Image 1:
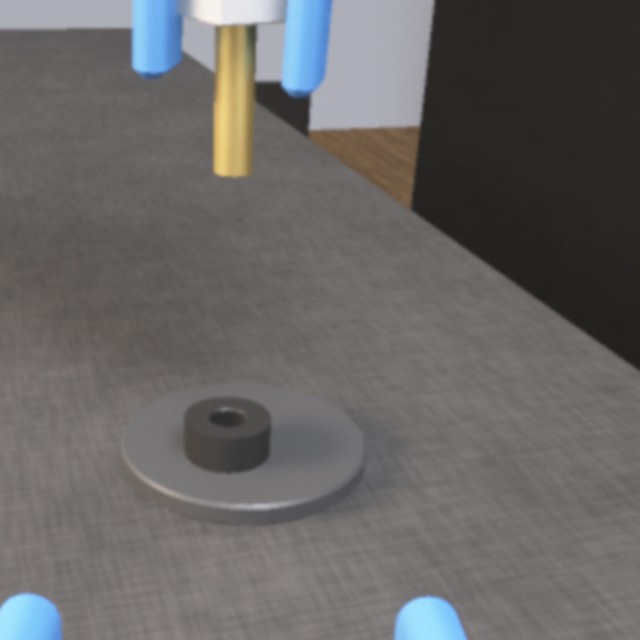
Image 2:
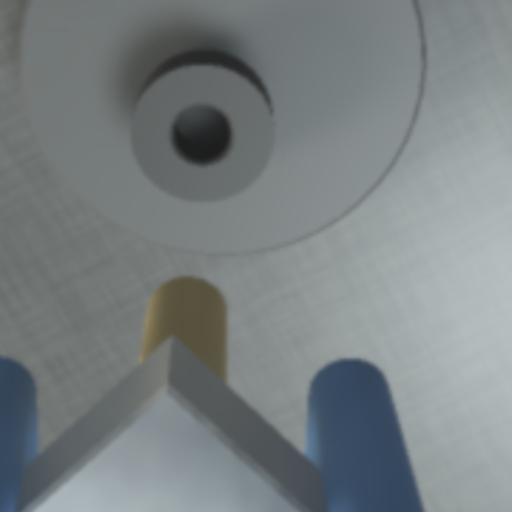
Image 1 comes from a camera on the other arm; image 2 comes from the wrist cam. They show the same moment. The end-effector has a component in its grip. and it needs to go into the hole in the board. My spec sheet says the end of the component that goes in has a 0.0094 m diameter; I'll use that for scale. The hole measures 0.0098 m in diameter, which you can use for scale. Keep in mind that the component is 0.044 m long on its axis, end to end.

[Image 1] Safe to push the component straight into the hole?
Yes. It's lined up and straight, so guide it straight in.
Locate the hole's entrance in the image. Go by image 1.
(227, 416)
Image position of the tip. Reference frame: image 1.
(233, 171)
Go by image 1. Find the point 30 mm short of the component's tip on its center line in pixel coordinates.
(235, 39)
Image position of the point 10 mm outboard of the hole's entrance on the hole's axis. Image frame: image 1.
(228, 384)
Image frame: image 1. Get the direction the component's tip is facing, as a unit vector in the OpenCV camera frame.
[-0.03, 0.87, 0.49]
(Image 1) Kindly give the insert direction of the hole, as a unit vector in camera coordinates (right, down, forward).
[-0.03, 0.87, 0.49]
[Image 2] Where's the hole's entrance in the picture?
(202, 135)
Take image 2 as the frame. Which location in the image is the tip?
(187, 313)
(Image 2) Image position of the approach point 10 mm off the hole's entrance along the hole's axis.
(200, 154)
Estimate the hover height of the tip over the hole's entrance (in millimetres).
68.0 mm
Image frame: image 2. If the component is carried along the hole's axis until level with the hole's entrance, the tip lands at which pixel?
(202, 134)
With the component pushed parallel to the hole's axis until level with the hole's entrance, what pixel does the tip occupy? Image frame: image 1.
(228, 416)
